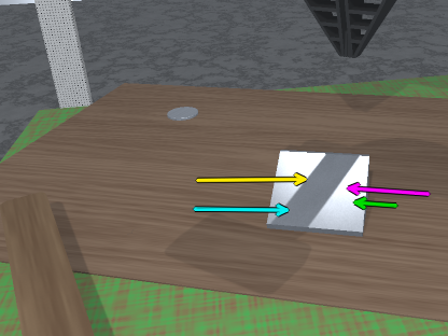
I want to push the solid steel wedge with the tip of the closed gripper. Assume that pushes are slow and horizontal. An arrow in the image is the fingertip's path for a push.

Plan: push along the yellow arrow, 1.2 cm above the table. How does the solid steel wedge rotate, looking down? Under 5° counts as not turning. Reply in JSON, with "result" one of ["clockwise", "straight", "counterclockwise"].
{"result": "clockwise"}
